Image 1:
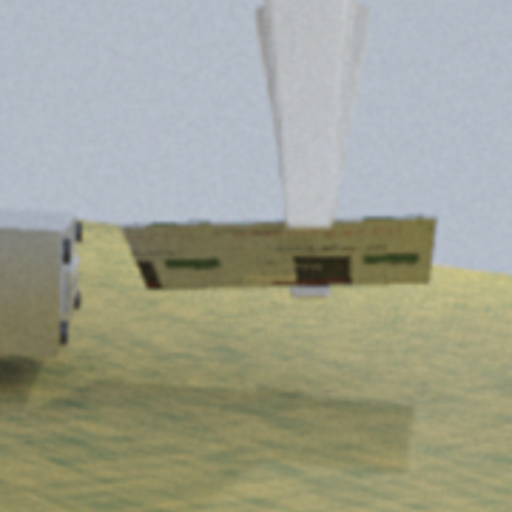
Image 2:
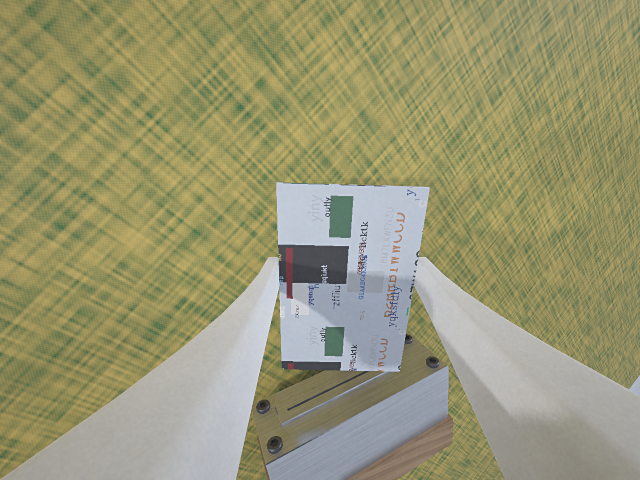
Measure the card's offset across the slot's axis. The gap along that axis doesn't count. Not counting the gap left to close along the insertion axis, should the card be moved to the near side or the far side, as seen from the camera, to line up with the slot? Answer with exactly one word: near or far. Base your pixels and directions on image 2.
far
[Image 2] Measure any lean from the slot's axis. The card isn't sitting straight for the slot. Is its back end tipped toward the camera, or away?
Toward
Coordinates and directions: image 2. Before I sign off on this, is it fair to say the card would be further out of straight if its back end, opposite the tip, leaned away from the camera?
No
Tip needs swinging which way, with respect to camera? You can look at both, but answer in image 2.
Toward the camera.
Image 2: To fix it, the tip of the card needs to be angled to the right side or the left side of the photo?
It needs to be angled to the right side.
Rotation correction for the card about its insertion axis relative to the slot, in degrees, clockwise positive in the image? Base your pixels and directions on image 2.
-24.2
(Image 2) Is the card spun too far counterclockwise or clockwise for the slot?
Clockwise
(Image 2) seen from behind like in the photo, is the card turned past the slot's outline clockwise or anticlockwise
clockwise
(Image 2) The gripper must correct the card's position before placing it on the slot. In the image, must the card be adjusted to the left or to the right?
To the left
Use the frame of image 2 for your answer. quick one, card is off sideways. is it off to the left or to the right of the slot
to the right
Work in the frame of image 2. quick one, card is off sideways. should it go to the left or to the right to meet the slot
to the left
